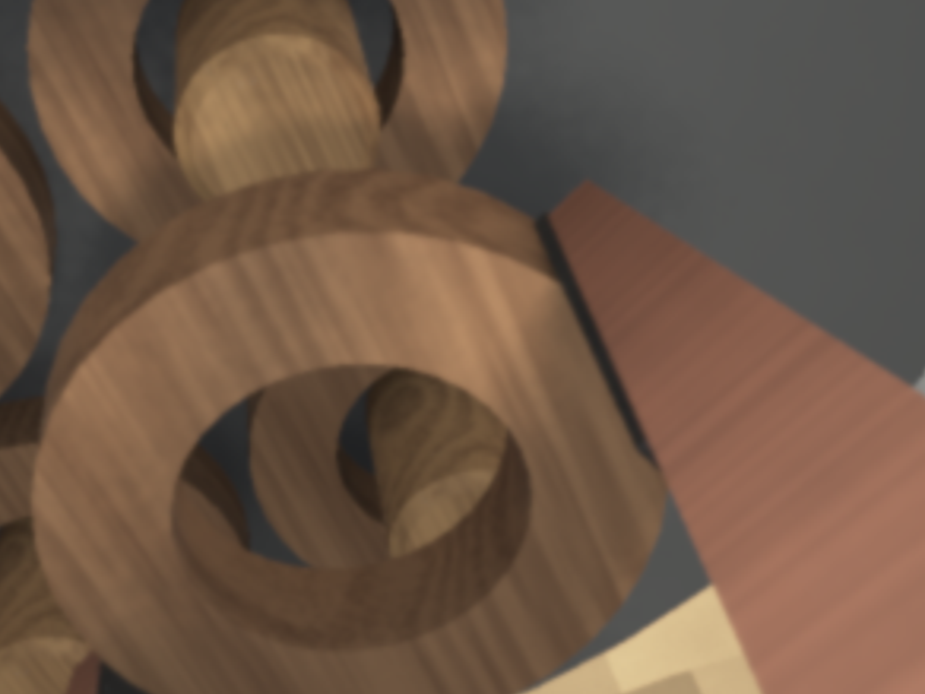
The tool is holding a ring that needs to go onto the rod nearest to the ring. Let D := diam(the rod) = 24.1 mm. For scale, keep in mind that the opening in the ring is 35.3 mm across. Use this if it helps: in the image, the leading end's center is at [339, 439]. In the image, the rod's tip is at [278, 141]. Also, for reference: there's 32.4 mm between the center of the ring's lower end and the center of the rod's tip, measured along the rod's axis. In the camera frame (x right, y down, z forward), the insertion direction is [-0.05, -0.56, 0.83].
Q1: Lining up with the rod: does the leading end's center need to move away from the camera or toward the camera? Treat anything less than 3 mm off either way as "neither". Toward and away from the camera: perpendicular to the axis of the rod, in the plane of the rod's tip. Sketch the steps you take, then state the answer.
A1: Leading end at [339, 439], rod at [278, 141]
Gap along the axis ≈ 32.4 mm
Pushed straight on, it lands at [317, 288]
Its miss has a component of 150.8 px away from the camera
Scale that way ≈ 7.55 px/mm
Offset = 150.8 / 7.55 = 20.0 mm
Answer: Toward
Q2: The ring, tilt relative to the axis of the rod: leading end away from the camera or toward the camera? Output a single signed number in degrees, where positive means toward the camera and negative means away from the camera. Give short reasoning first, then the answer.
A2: Leading end at [339, 439]
10 mm back along its center line: [348, 496]
If it were straight, that would be at [348, 496]
The difference has a component of 0.0 px away from the camera
At about 8.0 px/mm, that's 0.0 / 8.0 = 0.0 mm
Its tail end leans asin(0.0 / 10) = 0° that way
Answer: 0
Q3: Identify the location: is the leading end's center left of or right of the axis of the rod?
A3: Right
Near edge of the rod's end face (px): [266, 59]
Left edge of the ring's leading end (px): [50, 479]
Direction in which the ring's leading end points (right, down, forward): [-0.05, -0.56, 0.83]
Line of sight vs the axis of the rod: 24°
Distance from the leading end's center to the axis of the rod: 20.1 mm
